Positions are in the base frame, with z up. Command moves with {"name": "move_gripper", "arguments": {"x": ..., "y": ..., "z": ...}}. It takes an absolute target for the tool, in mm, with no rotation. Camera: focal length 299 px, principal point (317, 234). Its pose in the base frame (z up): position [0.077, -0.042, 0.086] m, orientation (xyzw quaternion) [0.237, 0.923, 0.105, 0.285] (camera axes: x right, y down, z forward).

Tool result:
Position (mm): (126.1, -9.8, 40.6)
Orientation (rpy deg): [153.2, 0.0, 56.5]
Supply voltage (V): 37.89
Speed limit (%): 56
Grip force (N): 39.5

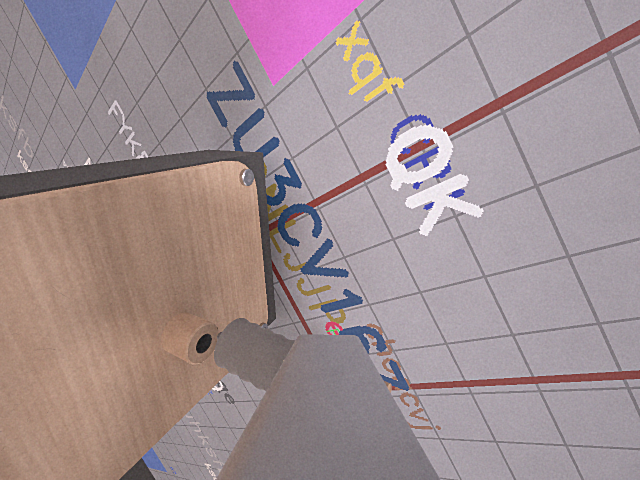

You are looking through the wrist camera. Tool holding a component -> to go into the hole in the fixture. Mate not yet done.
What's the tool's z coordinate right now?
40.6 mm
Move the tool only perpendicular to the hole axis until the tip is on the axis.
{"name": "move_gripper", "arguments": {"x": 126.2, "y": -9.7, "z": 44.6}}
